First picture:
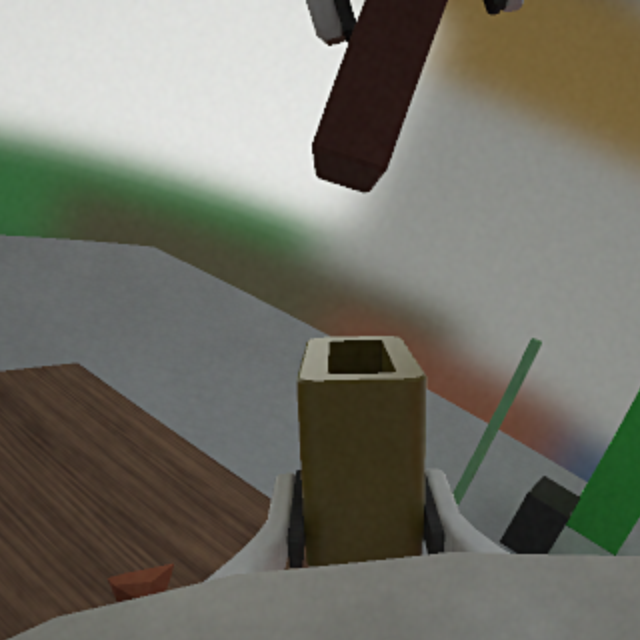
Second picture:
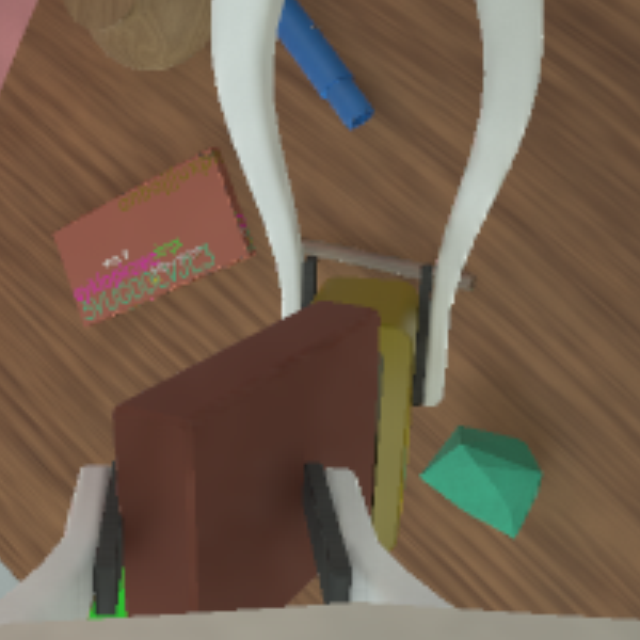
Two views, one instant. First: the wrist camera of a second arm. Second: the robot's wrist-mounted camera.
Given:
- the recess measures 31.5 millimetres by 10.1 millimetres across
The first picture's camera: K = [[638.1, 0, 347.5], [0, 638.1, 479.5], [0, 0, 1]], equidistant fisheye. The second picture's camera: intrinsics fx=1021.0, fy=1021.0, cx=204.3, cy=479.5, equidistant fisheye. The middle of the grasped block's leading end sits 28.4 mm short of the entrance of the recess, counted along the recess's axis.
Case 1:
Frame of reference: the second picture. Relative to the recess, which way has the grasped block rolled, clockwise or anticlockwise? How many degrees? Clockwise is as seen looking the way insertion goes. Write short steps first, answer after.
Across its leading end, its midline runs from (341, 515) to (348, 307)
Matched to the recess, that would run from (340, 515) to (350, 307)
So it's rolled about 1° anticlockwise
Answer: anticlockwise, 1°
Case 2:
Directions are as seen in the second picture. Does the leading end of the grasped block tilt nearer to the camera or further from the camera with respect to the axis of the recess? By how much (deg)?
nearer, 5°
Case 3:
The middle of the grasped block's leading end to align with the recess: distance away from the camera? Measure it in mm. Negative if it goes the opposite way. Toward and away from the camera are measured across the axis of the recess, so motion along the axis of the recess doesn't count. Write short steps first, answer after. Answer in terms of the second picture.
The second picture: leading end at (345, 415), recess at (347, 440)
The first picture: leading end at (344, 175), recess at (358, 354)
Let g be the gap along the axis, d the offset away from the second picture's camera, and s the offset to the right in the second picture
s ≈ -1.3 mm
In the second picture it looks -3.0 mm out along the axis: 0.39 g + 0.92 d + 0.01 s = -3.0
In the first picture it looks 25.2 mm out along the axis: 0.98 g + 0.17 d + 0.03 s = 25.2
Solving: g = 28.4 mm, d = -15.3 mm
Answer: +15.3
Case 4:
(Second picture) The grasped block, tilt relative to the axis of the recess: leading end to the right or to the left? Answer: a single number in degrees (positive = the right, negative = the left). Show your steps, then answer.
Leading end at (345, 415)
30 mm back along its center line: (224, 506)
If it were straight, that would be at (314, 518)
The difference has a component of 91.5 px to the left
At about 9.4 px/mm, that's 91.5 / 9.4 = 9.7 mm
Its back end leans asin(9.7 / 30) = 19° that way, so its leading end points to the right
Answer: +19
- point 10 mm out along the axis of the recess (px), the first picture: (357, 295)
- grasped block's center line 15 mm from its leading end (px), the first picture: (378, 79)
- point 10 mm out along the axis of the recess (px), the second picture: (340, 465)
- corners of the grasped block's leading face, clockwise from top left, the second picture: (320, 302), (377, 312), (367, 522), (315, 508)
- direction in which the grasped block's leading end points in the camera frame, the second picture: [0.54, -0.37, 0.75]
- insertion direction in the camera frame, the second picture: [0.23, -0.41, 0.88]
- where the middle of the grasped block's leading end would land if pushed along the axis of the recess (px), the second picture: (364, 351)
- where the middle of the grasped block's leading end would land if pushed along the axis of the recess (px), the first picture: (349, 373)
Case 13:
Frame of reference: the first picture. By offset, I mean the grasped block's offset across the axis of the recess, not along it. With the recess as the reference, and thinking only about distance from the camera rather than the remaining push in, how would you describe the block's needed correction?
Further from the camera
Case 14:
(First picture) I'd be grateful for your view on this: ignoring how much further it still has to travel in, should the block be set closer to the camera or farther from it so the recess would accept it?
farther
